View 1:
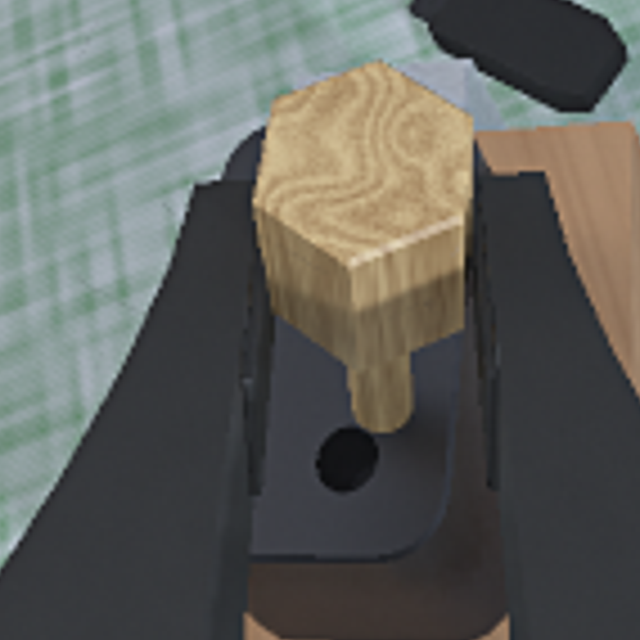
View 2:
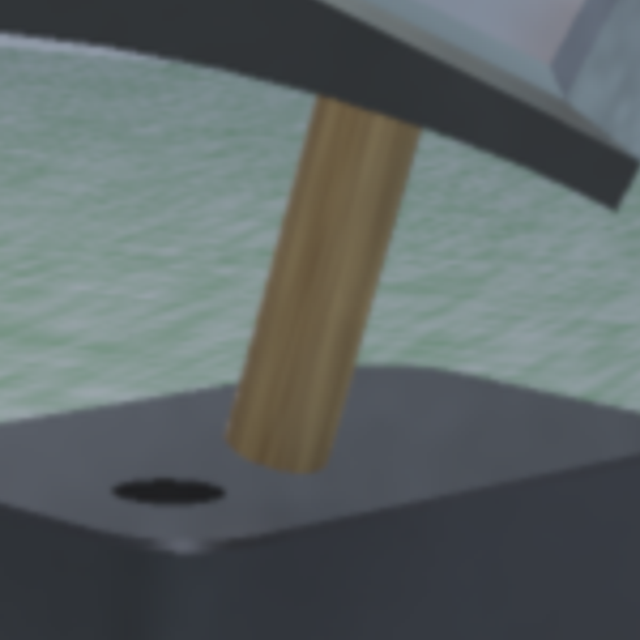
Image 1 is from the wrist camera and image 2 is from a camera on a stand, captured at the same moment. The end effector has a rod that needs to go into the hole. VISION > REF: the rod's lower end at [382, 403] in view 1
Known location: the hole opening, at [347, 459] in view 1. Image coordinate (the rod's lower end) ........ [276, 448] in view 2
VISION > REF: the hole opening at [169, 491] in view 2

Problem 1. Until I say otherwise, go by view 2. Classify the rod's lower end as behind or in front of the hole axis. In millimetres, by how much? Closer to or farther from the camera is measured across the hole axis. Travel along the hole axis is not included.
0 mm
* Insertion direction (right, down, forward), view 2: [-0.05, 0.94, 0.32]
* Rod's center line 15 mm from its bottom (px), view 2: [343, 207]
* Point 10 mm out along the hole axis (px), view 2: [170, 318]
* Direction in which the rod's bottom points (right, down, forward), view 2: [-0.30, 0.84, 0.45]
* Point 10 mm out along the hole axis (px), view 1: [312, 418]

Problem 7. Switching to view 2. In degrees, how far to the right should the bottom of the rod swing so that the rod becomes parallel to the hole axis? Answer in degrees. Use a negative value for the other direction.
13.2
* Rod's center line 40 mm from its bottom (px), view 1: [367, 190]

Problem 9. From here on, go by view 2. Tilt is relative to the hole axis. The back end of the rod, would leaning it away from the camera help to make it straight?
Yes
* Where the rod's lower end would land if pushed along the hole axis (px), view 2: [275, 493]
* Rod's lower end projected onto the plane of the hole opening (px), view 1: [390, 413]

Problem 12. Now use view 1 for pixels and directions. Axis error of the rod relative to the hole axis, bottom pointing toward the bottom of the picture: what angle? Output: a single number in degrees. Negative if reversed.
0.2

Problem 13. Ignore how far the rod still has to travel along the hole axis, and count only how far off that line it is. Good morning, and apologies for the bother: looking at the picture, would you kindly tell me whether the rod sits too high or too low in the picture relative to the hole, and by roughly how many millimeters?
Too high, by 4 mm

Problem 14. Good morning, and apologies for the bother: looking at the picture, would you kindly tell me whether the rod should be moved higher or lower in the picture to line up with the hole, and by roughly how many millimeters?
Lower, by 4 mm
